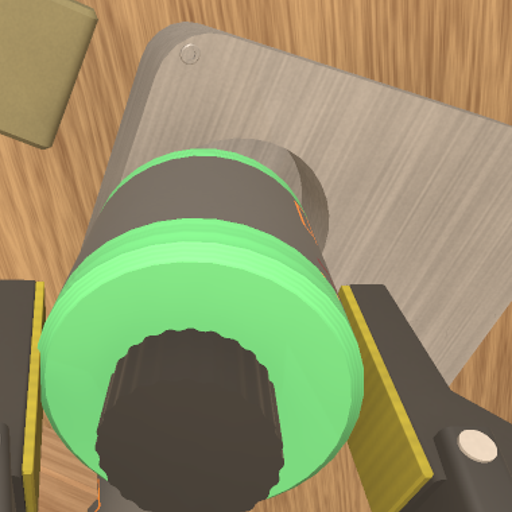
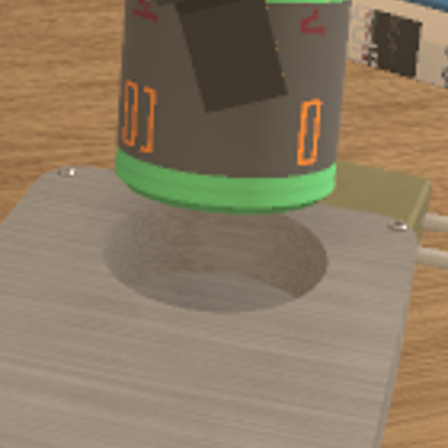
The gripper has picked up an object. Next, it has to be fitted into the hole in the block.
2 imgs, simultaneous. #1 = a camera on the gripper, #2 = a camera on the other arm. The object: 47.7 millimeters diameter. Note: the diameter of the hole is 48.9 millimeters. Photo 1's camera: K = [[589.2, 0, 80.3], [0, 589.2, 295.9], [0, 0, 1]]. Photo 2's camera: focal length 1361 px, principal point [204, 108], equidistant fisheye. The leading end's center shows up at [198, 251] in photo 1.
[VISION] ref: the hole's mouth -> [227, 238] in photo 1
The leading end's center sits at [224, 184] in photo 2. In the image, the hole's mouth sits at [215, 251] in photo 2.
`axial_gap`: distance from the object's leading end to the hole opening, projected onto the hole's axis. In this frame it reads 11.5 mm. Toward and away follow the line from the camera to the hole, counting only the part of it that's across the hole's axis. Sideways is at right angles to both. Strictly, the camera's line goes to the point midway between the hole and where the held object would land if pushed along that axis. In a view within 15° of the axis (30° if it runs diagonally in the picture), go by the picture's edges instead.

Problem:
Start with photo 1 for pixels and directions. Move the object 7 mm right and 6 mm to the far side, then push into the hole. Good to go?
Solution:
Not yet. Tilt the object's tail end 9° right and 7° to the far side, pivoting on its leading end. Then make that move, and guide it straight in.
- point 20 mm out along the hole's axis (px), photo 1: [248, 274]
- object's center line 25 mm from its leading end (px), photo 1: [195, 303]
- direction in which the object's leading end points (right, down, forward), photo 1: [0.20, -0.46, 0.87]
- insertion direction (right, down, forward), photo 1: [-0.01, -0.48, 0.88]
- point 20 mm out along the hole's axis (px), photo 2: [221, 169]
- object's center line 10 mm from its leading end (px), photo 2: [227, 140]
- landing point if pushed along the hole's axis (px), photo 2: [220, 230]
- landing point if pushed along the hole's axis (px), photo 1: [189, 231]
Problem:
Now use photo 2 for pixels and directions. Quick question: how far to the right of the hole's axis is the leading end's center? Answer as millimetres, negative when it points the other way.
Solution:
1
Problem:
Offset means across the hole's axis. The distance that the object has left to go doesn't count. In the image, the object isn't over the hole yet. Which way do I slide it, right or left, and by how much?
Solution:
Left, 1 mm
